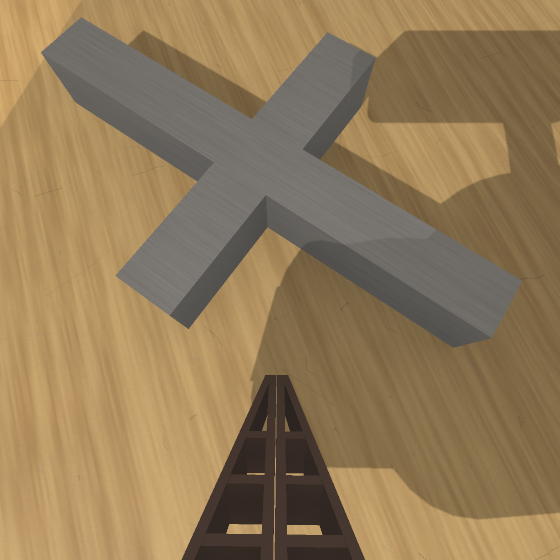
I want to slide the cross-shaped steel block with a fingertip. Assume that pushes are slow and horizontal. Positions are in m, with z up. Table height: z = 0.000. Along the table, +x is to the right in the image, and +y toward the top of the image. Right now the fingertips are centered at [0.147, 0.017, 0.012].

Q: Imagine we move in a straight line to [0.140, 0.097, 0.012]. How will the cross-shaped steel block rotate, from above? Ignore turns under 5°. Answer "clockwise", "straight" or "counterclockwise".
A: straight
